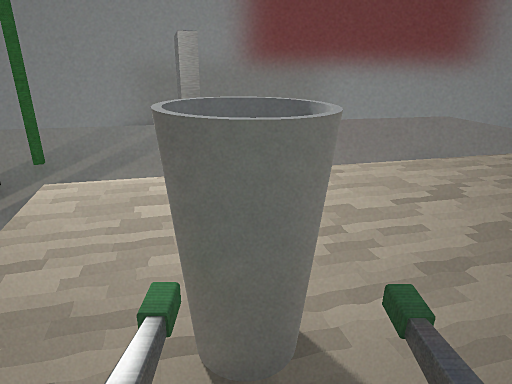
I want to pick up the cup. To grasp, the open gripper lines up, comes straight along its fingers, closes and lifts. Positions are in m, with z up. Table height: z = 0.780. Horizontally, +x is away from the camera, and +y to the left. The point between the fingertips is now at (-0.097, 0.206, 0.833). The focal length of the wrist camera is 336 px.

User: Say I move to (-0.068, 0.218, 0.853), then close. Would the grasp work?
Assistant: Yes

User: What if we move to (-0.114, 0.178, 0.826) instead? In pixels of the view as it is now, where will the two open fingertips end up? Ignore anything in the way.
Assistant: (270, 352) and (499, 354)

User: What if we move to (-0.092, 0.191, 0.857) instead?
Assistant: (229, 220) and (438, 222)

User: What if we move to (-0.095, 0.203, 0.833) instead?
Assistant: (191, 289) and (390, 291)

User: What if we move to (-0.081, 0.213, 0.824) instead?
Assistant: (174, 287) and (348, 289)

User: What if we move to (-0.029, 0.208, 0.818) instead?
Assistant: (206, 234) and (331, 236)
